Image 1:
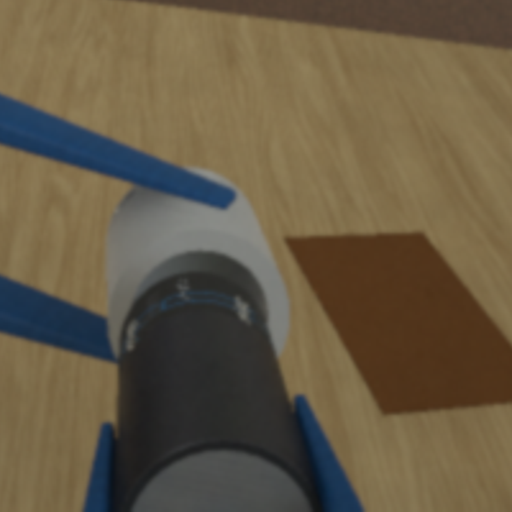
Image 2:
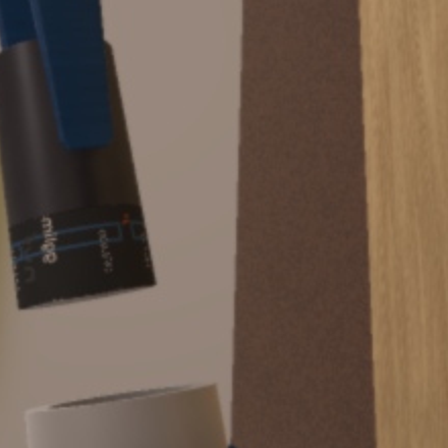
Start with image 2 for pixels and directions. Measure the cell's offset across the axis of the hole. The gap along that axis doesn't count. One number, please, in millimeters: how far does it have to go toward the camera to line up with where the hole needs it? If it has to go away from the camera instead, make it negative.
-4 mm
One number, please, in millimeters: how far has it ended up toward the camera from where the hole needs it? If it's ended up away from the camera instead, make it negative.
+4 mm
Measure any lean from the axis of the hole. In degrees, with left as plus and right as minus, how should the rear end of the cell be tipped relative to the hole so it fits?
-1.9°
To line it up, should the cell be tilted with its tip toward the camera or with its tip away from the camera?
Tilt it 2.5° with its tip toward the camera.
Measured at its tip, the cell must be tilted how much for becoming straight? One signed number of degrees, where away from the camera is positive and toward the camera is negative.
-2.5°
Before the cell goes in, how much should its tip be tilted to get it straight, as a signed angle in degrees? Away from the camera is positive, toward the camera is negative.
-2.5°
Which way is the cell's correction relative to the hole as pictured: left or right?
Right
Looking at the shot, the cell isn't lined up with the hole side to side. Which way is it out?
Left
